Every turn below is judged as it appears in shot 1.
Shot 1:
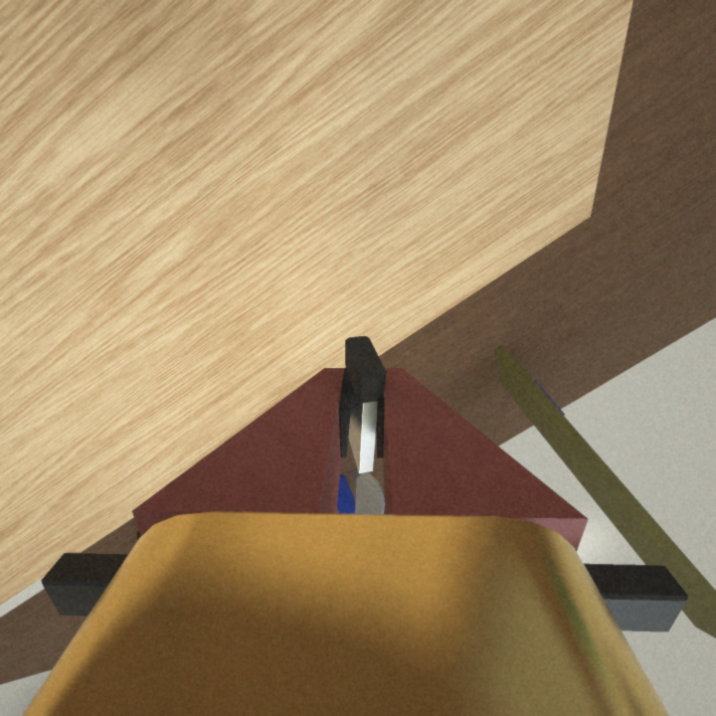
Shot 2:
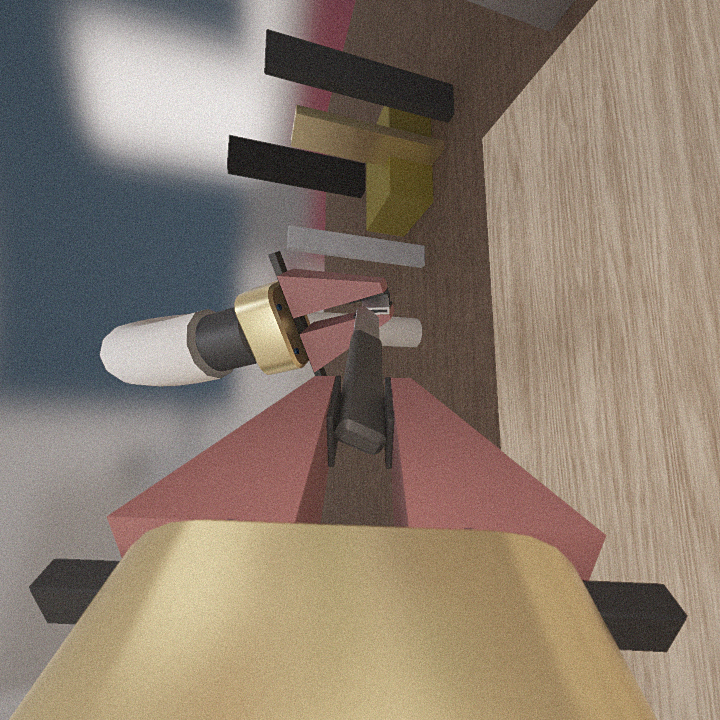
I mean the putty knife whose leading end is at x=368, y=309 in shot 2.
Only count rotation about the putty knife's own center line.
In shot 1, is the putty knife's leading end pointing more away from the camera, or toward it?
toward
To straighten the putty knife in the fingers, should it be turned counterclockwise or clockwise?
clockwise
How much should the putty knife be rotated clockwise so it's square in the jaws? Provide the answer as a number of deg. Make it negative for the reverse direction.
26
